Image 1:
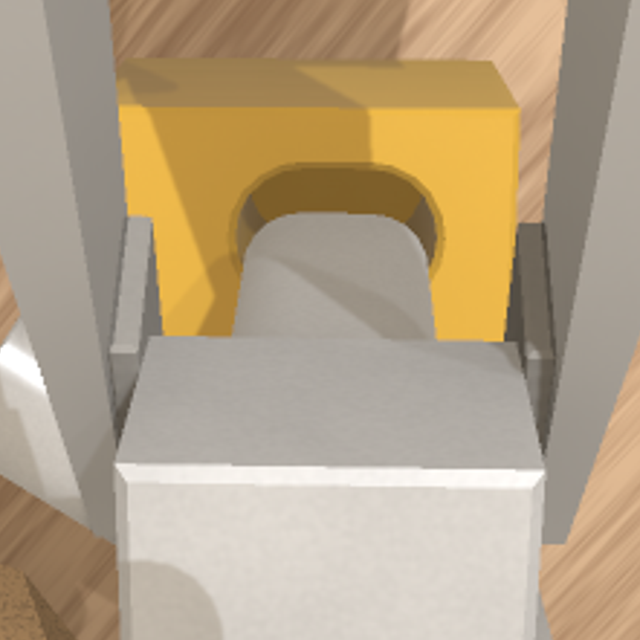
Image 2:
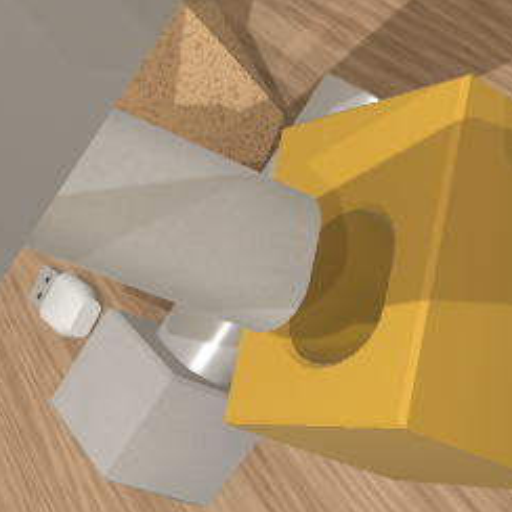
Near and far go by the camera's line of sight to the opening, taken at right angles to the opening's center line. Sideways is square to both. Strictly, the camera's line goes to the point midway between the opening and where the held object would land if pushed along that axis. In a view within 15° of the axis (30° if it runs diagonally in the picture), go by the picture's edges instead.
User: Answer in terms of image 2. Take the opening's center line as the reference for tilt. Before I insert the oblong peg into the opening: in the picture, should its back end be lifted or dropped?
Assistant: Lifted

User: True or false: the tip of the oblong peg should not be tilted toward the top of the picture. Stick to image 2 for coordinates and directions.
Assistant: True

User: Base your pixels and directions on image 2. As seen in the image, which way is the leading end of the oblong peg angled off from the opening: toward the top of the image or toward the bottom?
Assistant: top

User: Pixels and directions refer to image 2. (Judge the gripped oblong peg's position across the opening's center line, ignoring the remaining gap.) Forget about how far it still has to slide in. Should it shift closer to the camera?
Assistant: Yes

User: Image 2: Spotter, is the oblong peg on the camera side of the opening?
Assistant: No

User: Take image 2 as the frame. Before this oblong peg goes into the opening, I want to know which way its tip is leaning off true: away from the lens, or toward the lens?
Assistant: Toward the lens
